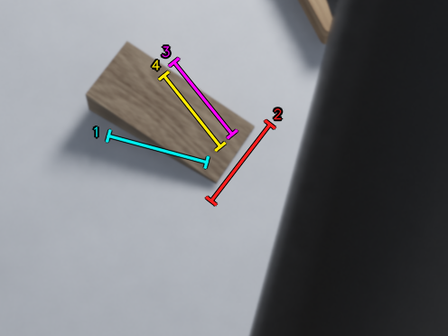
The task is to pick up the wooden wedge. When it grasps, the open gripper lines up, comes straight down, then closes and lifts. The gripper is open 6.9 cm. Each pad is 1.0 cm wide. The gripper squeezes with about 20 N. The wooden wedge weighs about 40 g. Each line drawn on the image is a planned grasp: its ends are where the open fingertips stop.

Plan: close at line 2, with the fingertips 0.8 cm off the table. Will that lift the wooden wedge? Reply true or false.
false
